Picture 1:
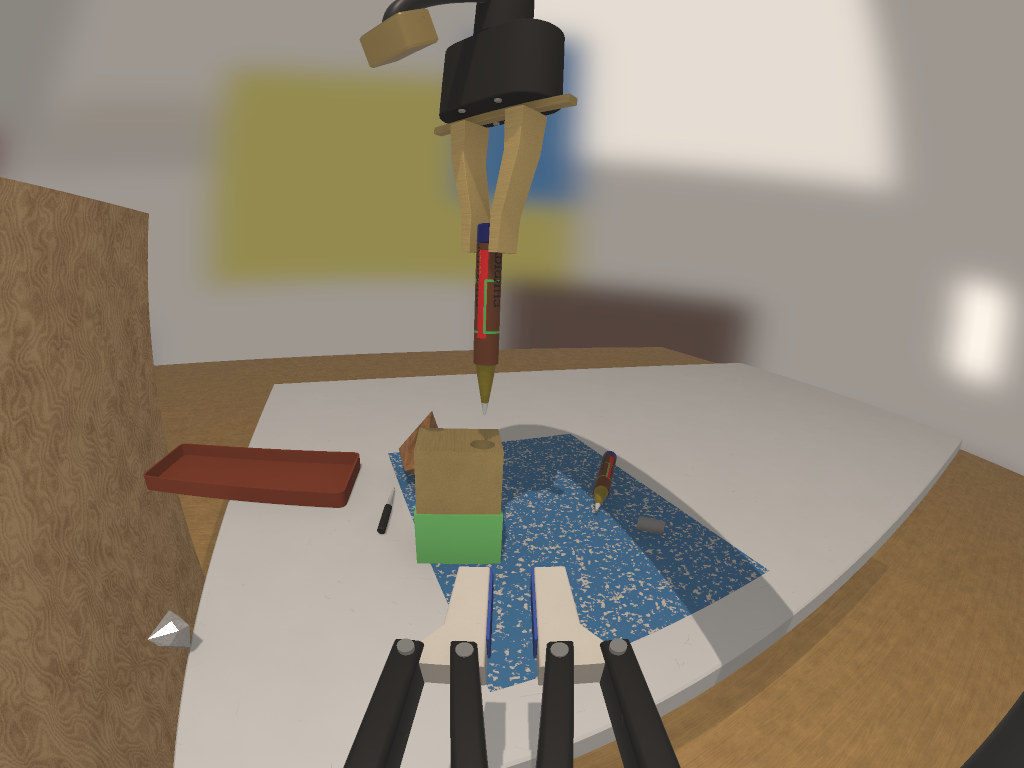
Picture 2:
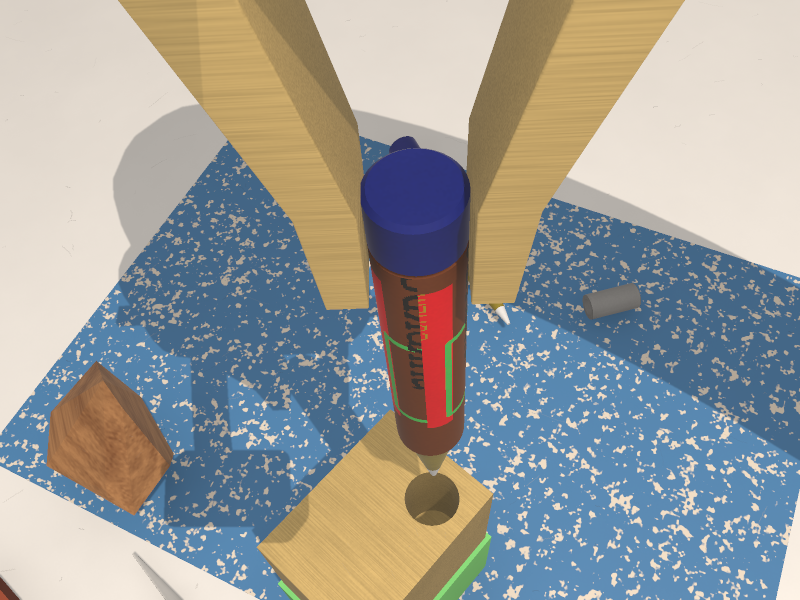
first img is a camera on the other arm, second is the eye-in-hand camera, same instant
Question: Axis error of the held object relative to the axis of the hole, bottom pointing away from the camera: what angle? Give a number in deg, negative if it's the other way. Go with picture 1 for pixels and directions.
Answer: -1
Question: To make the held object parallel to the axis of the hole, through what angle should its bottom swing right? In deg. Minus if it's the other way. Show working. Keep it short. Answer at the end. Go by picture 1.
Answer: Bottom at (484, 415)
50 mm back along its center line: (486, 348)
If it were straight, that would be at (487, 348)
The difference has a component of 1.2 px left
At about 1.41 px/mm, that's 1.2 / 1.41 = 0.9 mm
Its rear end leans asin(0.9 / 50) = 1° that way, so its bottom points right
=> -1
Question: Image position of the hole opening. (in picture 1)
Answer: (482, 444)
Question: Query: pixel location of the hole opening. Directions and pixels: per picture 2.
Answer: (432, 498)
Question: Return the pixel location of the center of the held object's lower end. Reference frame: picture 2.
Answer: (433, 473)
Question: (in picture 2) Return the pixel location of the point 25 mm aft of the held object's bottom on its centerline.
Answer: (431, 443)
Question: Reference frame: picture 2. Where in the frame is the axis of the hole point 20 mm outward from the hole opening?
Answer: (431, 478)
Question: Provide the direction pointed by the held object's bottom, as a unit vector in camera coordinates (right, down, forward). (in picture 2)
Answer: [0.06, 0.52, 0.85]
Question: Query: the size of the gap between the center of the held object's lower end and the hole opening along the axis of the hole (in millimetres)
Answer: 23.7
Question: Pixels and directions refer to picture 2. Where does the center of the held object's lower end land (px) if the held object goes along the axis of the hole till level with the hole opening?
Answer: (434, 497)
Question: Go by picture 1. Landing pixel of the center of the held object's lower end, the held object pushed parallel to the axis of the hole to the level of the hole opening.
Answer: (483, 444)
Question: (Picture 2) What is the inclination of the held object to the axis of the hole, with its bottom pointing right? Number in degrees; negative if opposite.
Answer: 1
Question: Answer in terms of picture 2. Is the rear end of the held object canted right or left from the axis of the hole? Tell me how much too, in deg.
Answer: 1 degree left
